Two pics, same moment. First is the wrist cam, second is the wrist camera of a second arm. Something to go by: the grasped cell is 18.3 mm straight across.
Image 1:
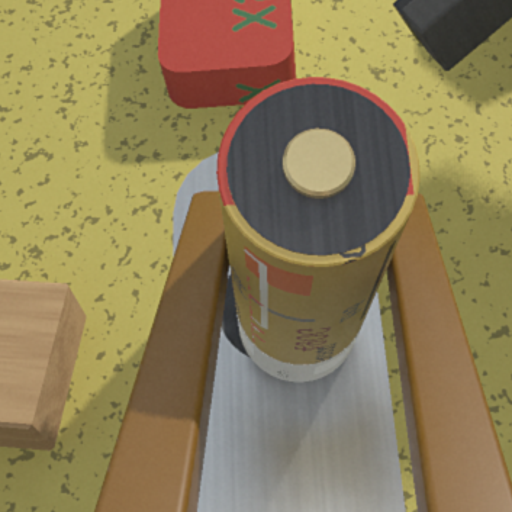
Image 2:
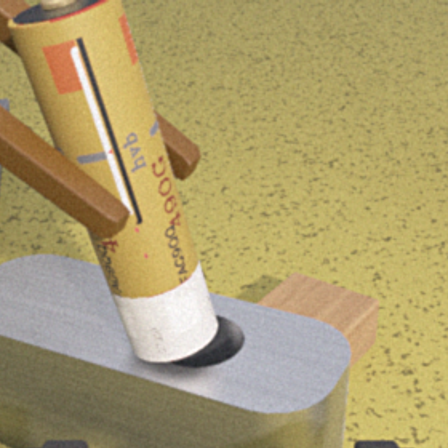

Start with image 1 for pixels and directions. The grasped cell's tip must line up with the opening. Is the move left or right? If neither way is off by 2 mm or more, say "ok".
Left

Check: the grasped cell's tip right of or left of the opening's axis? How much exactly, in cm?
0.28 cm right

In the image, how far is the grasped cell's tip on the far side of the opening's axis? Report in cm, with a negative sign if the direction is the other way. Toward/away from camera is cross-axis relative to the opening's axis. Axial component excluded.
-0.41

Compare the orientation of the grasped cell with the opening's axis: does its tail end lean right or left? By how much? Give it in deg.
3° right

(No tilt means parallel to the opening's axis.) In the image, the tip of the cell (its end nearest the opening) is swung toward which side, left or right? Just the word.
left

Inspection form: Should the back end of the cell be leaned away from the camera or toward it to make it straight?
The back end should be leaned 12° away from the camera.

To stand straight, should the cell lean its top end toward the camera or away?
away

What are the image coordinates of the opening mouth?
(277, 304)

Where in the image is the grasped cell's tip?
(298, 321)

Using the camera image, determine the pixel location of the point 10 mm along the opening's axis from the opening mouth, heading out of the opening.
(272, 276)

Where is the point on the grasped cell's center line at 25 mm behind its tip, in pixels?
(303, 279)

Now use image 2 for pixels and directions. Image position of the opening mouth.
(198, 339)

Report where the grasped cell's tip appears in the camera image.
(174, 335)

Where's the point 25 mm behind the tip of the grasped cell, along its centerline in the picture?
(138, 228)

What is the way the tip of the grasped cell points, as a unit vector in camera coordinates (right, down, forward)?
[0.24, 0.77, 0.59]

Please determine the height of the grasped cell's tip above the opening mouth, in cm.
0.18

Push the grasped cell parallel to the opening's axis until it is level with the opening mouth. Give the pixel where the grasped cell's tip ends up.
(175, 343)

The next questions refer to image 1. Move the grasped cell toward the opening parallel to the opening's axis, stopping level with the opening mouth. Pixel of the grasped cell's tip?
(299, 326)
